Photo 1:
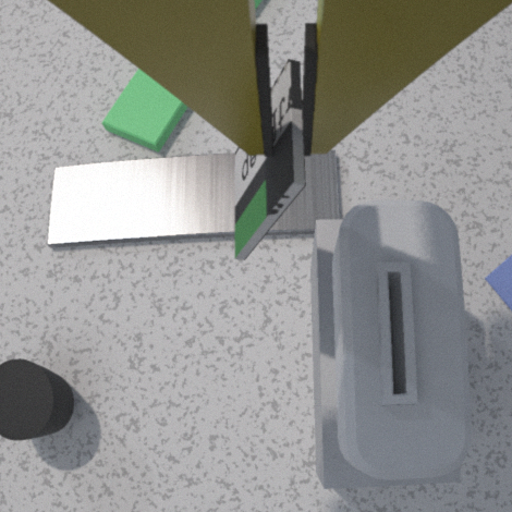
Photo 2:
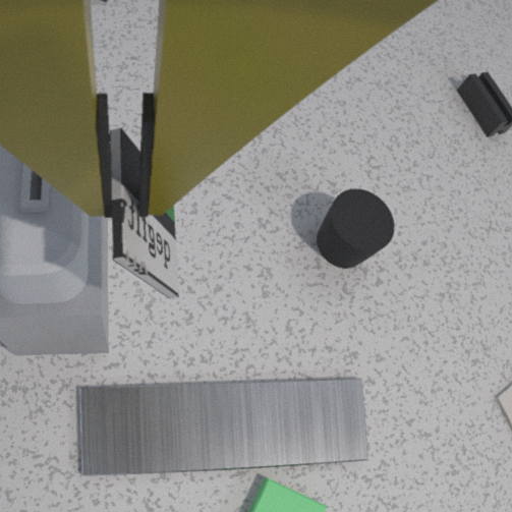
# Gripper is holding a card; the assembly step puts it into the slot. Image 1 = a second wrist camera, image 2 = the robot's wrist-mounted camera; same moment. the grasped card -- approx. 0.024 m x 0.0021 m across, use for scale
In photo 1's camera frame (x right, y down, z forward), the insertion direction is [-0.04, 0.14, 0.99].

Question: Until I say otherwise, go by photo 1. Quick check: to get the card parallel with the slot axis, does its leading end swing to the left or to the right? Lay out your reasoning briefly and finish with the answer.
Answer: Leading end at (239, 204)
30 mm back along its center line: (292, 123)
If it were straight, that would be at (223, 134)
The difference has a component of 63.5 px to the right
At about 6.39 px/mm, that's 63.5 / 6.39 = 9.9 mm
Its tail end leans asin(9.9 / 30) = 19° that way, so its leading end points to the left
Final answer: right
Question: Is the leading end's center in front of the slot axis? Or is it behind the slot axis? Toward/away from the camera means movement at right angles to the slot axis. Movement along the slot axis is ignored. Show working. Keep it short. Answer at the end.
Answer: Photo 1: leading end at (239, 204), slot at (397, 331)
Photo 2: leading end at (171, 244), slot at (37, 155)
Let g be the gap along the axis, d the offset away from photo 1's camera, and s the offset to the right in photo 1
s ≈ -34.9 mm
In photo 1 it looks -5.5 mm out along the axis: 0.24 g + 0.75 d + 0.61 s = -5.5
In photo 2 it looks -26.1 mm out along the axis: 0.56 g - 0.75 d + 0.37 s = -26.1
Solving: g = 3.3 mm, d = 20.0 mm
Final answer: behind
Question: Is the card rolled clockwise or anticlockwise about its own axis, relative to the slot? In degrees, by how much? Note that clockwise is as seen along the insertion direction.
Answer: 0 deg
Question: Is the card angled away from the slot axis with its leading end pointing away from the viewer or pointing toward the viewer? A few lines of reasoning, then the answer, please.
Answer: If it were straight, the card would be seen about 22° from end-on
It's seen about 31° from end-on
Its tail end leans 31 - 22 = 9° away from the viewer, so its leading end points toward the viewer
Final answer: toward
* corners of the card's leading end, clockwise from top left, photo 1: (234, 152), (244, 154), (244, 260), (234, 259)
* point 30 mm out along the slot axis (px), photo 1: (432, 299)
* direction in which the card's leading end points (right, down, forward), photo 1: [-0.39, 0.23, 0.89]
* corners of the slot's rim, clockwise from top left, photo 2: (35, 115), (45, 114), (40, 199), (29, 199)
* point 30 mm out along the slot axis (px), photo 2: (15, 76)
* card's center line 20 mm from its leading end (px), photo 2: (140, 214)
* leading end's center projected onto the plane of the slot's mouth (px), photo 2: (170, 249)
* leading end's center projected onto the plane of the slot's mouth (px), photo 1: (240, 209)
